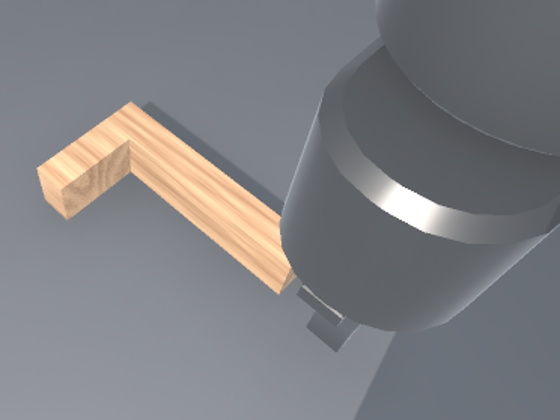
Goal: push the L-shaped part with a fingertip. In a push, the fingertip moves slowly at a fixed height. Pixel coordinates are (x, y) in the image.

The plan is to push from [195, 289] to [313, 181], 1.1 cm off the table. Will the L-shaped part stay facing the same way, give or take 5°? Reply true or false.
false
